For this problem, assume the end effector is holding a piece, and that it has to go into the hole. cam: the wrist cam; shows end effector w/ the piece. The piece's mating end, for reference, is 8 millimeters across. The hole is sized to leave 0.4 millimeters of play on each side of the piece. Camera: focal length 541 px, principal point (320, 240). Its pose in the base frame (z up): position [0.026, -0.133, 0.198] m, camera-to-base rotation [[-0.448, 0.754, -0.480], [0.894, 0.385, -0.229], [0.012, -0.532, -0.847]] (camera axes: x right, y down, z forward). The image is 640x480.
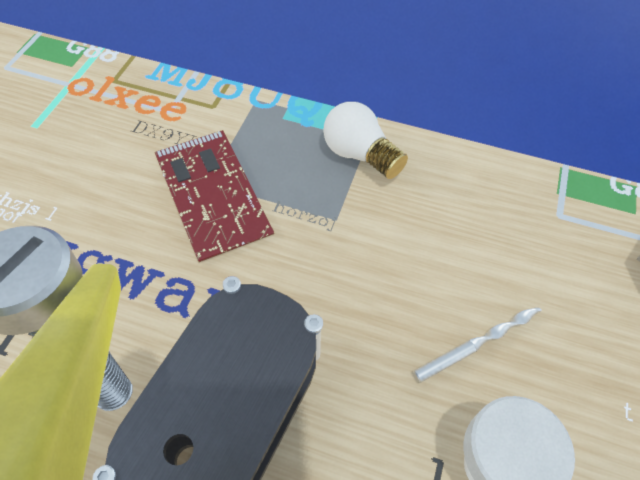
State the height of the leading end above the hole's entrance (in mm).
57.5
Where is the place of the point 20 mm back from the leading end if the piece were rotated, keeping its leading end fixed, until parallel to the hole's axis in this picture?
(78, 359)
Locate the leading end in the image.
(113, 393)
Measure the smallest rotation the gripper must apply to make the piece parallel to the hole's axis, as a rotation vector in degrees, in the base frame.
[-3, 4, 0]
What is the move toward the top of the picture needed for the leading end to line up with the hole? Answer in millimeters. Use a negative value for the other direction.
+0.1
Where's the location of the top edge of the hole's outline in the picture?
(180, 433)
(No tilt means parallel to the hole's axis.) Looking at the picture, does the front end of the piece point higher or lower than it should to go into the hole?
lower
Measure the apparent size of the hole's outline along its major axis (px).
33
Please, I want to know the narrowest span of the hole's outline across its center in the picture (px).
28
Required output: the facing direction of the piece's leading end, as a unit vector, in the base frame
[0.07, 0.04, -1.00]
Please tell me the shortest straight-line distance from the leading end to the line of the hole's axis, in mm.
1.3
